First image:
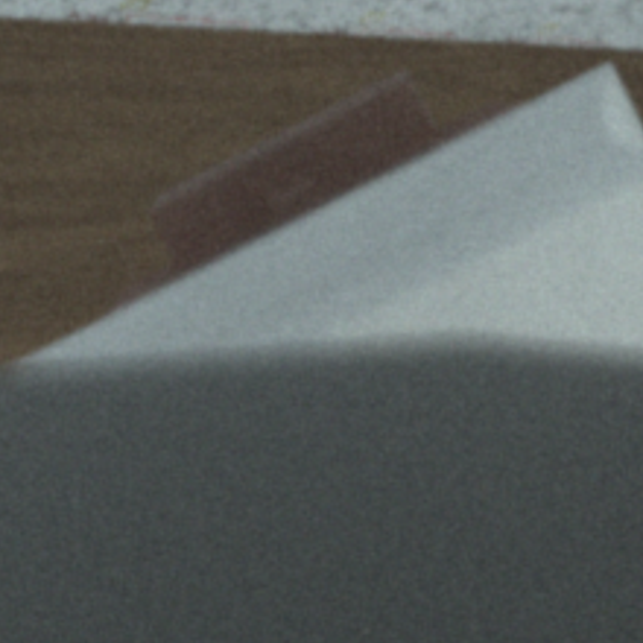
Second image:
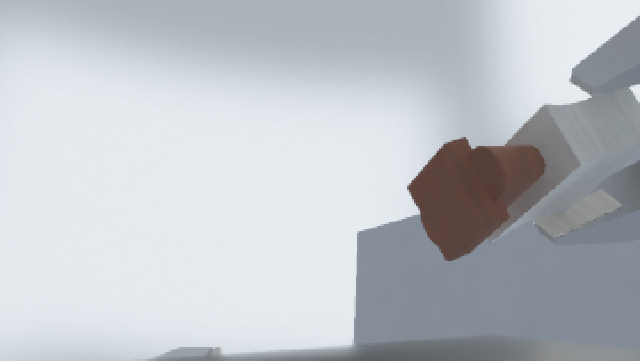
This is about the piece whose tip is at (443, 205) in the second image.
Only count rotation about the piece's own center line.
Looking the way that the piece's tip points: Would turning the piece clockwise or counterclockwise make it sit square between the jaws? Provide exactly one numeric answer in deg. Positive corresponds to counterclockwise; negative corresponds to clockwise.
-28.1

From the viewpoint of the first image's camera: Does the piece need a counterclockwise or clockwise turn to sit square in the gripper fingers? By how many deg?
Clockwise, 28.1°

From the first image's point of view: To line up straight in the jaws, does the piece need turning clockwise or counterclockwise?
Clockwise

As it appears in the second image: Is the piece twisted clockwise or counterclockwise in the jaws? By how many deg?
Clockwise, 28.1°

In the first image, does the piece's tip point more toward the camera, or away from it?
Away

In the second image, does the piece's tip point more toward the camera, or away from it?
Toward
